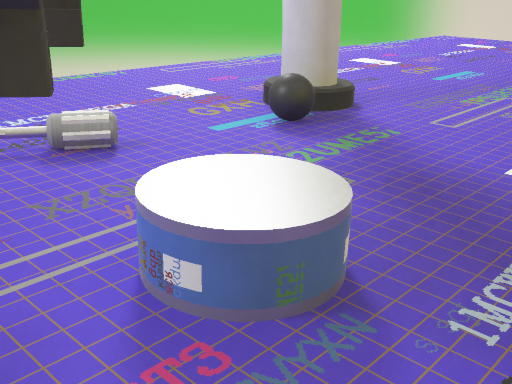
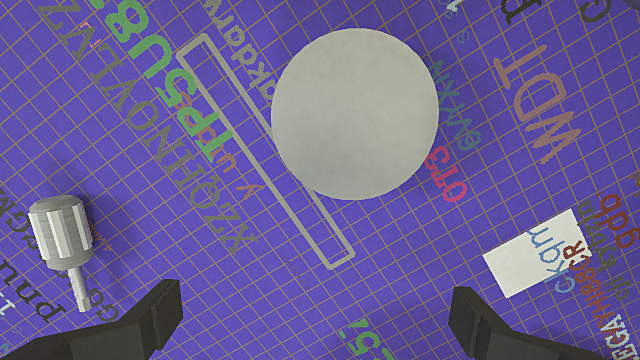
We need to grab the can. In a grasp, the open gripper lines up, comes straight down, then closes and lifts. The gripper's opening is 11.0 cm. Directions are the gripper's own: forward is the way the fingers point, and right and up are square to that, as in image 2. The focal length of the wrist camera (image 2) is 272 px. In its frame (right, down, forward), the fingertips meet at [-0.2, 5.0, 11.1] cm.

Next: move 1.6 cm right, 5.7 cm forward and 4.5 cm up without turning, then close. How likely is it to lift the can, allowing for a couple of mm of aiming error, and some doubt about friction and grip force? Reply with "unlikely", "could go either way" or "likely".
could go either way

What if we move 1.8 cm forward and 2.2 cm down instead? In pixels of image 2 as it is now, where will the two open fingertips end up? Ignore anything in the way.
[204, 312] and [427, 318]

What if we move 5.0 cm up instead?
[168, 180] and [469, 187]

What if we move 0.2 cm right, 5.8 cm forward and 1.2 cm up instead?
[230, 217] and [412, 222]

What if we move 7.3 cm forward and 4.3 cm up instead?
[232, 163] and [406, 167]

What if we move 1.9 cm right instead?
[227, 299] and [495, 306]

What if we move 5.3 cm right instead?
[311, 301] and [579, 308]

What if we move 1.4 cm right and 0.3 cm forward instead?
[219, 295] and [481, 302]
